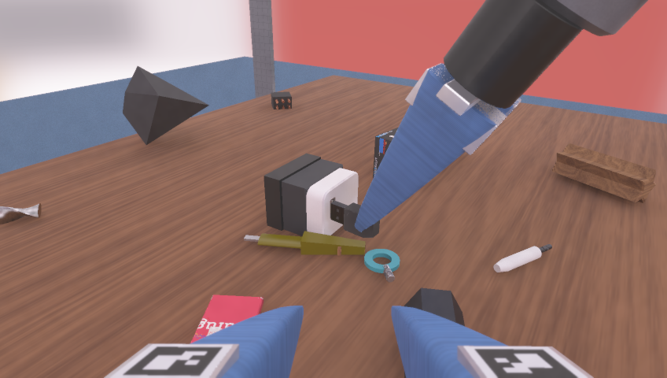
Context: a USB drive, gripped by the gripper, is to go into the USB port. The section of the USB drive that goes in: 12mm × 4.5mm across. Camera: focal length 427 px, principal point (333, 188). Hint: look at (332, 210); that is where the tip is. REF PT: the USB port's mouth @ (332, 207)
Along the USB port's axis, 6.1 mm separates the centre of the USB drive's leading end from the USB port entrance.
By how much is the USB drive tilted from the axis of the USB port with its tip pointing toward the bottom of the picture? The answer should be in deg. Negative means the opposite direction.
-3

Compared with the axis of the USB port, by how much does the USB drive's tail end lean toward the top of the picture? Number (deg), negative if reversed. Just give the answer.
-3

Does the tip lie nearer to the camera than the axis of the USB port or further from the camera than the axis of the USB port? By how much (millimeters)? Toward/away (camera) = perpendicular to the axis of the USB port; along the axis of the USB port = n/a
nearer, 10.7 mm

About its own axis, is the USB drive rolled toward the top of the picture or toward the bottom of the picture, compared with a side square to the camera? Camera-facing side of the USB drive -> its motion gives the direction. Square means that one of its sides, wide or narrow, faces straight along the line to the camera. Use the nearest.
down

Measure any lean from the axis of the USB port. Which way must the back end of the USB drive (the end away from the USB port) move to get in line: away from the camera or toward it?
Away from the camera

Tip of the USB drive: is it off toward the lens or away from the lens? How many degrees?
Away from the lens, 4°

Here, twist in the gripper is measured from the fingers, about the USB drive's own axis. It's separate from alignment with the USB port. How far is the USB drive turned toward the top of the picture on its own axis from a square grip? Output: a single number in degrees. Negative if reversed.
0

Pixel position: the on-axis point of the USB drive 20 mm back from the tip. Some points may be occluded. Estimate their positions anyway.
(358, 220)

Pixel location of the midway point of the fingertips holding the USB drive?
(362, 224)

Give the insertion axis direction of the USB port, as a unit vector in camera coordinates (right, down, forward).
[-0.85, -0.25, 0.47]

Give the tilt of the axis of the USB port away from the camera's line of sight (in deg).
62°

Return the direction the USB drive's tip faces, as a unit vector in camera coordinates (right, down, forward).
[-0.79, -0.28, 0.54]

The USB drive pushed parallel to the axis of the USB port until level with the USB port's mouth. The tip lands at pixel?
(324, 207)

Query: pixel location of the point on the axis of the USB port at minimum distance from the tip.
(340, 210)
